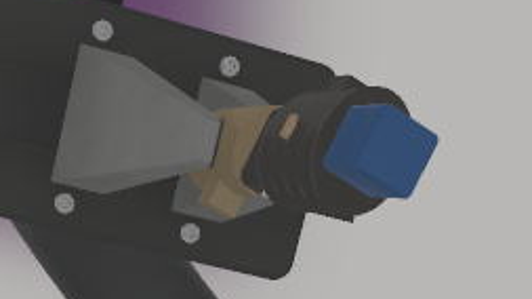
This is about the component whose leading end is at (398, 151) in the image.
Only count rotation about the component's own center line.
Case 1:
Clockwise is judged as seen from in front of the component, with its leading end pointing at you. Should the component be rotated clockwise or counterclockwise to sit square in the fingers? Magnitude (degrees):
16 degrees counterclockwise
